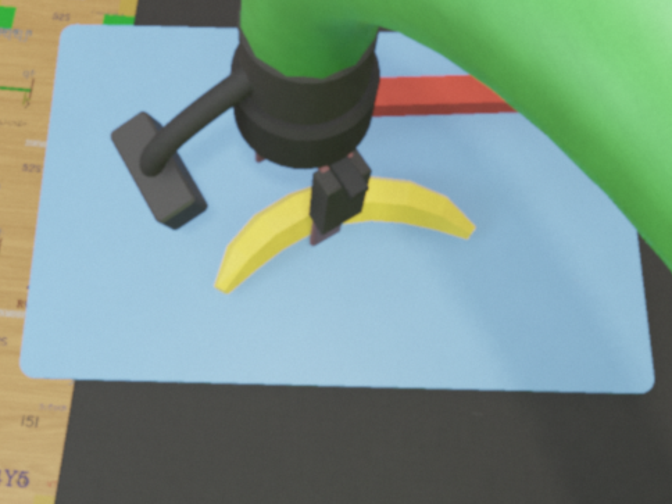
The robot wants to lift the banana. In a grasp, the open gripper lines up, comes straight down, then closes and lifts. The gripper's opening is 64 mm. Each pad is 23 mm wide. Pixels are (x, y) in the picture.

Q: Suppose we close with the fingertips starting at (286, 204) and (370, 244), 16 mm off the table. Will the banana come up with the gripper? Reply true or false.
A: false
